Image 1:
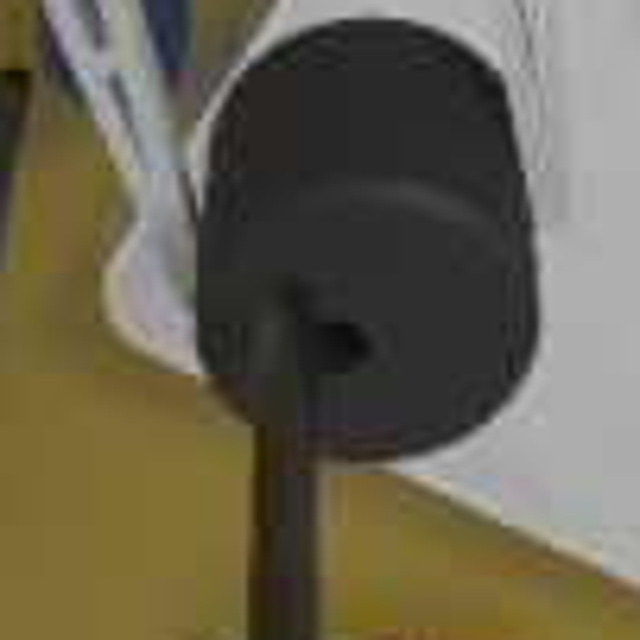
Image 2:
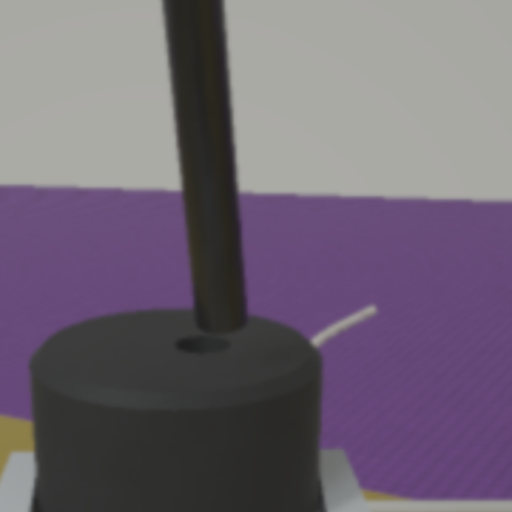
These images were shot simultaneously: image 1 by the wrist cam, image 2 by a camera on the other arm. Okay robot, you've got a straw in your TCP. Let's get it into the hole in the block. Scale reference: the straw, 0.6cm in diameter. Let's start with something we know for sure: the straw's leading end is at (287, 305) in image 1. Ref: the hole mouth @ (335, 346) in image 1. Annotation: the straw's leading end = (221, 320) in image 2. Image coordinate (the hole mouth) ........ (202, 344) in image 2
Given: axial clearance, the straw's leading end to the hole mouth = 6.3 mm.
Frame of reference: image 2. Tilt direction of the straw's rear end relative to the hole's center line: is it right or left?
left
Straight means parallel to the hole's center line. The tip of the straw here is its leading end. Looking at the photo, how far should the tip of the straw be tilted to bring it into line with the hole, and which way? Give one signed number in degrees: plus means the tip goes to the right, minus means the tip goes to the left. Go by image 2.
-5°
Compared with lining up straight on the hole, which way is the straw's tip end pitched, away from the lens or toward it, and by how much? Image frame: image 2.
Away from the lens, 14°
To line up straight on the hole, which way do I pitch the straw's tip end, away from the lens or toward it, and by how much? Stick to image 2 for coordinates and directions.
Toward the lens, 14°
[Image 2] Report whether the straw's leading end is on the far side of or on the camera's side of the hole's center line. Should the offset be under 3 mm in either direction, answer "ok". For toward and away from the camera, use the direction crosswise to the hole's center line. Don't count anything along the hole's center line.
camera's side
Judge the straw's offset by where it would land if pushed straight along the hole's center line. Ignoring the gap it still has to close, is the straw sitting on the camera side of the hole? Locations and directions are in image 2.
Yes
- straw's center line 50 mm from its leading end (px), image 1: (285, 542)
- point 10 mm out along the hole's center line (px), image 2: (202, 266)
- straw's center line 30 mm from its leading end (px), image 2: (198, 57)
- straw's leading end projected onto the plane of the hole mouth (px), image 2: (221, 373)
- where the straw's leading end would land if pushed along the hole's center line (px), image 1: (289, 267)
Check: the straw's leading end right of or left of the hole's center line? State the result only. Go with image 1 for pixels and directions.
left
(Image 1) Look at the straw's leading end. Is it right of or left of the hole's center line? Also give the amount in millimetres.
left, 5.1 mm
